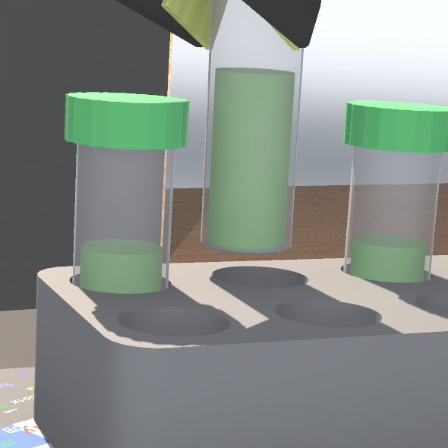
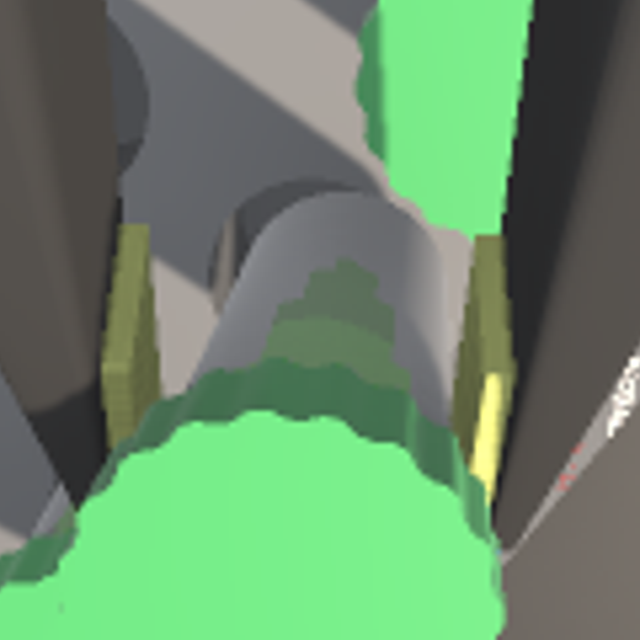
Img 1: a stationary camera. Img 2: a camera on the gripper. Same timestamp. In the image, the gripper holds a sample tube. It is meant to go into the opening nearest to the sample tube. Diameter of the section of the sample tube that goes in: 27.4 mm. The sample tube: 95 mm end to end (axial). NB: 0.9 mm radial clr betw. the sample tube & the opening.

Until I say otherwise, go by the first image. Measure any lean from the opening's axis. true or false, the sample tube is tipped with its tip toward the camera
false
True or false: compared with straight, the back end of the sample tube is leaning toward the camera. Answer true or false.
true
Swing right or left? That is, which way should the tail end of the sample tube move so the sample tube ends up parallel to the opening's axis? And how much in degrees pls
0 degrees
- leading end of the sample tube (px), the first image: [245, 245]
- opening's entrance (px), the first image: [260, 276]
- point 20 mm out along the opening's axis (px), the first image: [264, 211]
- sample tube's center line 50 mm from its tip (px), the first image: [254, 78]
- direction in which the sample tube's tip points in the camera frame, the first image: [-0.05, 0.97, 0.24]
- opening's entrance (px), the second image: [312, 282]
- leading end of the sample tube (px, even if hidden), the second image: [345, 291]
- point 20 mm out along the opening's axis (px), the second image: [302, 327]
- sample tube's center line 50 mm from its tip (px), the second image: [318, 420]
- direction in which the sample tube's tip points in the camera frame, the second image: [0.07, -0.35, 0.93]
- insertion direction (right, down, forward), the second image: [0.06, -0.37, 0.93]
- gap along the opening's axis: 9 mm
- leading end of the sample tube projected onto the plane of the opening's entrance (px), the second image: [348, 272]
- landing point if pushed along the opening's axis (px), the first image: [243, 274]
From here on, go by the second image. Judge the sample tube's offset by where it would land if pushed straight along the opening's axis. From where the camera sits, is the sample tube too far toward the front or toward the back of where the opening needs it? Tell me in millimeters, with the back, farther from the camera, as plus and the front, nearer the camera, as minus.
-2 mm
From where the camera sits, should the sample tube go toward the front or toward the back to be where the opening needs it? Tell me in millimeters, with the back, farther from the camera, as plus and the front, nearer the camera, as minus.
+2 mm
